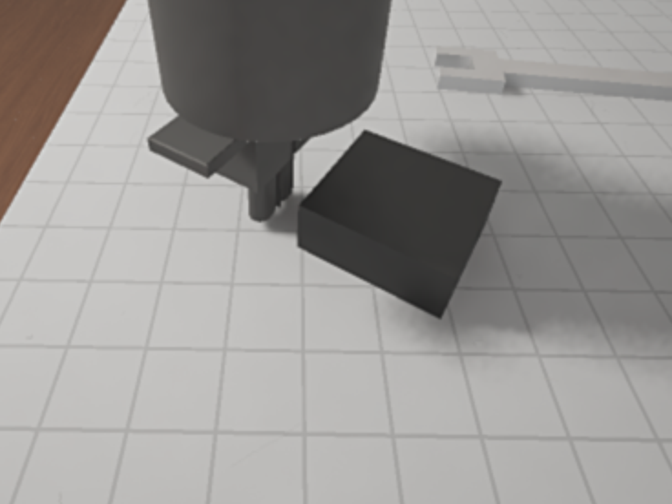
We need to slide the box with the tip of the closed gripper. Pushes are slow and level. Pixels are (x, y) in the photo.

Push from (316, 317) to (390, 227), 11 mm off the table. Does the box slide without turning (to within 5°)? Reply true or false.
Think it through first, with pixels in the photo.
In the photo, it goes mostly up.
The center of mass is at (398, 214).
The push's line passes through the center of mass.
Pushing up, through the center of mass, slides it with almost no turn.
Answer: true
